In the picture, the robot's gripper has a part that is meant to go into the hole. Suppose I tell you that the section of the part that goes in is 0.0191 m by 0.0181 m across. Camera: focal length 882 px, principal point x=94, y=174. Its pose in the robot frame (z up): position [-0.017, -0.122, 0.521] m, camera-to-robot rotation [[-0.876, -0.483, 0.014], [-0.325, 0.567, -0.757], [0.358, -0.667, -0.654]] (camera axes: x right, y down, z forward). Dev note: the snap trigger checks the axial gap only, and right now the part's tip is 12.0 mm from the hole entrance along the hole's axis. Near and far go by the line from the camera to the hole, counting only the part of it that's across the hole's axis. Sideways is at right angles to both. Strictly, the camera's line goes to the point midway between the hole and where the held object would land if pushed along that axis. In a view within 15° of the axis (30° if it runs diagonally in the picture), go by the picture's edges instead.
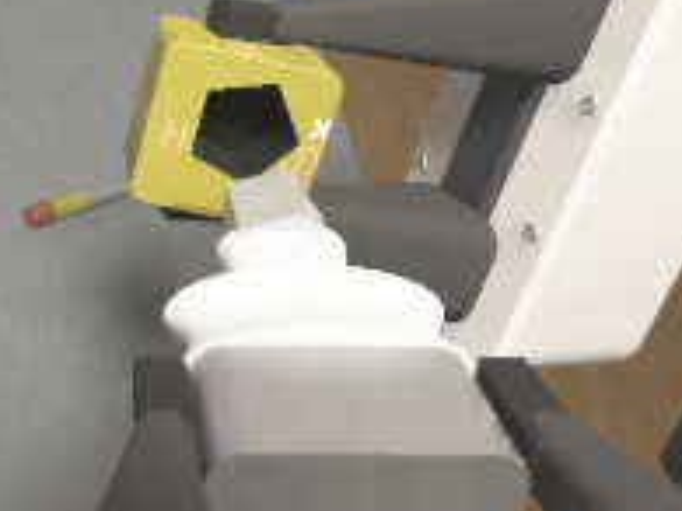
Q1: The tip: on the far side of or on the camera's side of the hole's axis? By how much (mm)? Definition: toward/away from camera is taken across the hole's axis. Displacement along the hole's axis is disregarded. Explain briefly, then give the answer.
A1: Tip at x=264, y=205, hole at x=244, y=132
Gap along the axis ≈ 12.0 mm
Pushed straight in, it lands at x=253, y=181
Its miss has a component of 48.0 px away from the camera
Scale that way ≈ 4.55 px/mm
Offset = 48.0 / 4.55 = 10.5 mm
Final answer: Far side, 10.5 mm
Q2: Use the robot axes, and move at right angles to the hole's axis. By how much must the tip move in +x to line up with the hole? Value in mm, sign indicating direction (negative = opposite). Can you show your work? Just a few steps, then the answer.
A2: Move right ≈ 2.8 mm, along [-0.57, -0.41, 0.71]
Move away from the camera ≈ -10.6 mm, along [-0.79, 0.06, -0.61]
x: 2.8 × -0.57 + -10.6 × -0.79 = 6.8 mm
Final answer: 6.8
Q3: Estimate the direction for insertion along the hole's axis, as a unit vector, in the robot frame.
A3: [0.21, -0.91, -0.36]
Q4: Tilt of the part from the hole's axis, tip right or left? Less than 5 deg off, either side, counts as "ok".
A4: ok
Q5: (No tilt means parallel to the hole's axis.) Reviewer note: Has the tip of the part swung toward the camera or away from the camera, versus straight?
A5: The tip has swung 3° toward the camera.
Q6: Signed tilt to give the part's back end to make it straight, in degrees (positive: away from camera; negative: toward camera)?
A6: -3°
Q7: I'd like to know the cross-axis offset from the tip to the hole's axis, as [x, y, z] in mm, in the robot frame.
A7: [6.8, -1.7, 8.4]
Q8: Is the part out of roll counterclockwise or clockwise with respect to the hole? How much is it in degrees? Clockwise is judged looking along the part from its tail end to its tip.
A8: Counterclockwise, 12 deg
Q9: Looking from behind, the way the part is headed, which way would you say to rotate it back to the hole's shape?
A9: Clockwise.
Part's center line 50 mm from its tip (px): x=323, y=373
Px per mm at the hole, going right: 5.1
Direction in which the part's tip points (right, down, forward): [0.01, -0.44, 0.90]
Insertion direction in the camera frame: [-0.01, -0.38, 0.92]
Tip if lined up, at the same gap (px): x=255, y=153
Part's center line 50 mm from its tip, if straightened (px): x=333, y=354
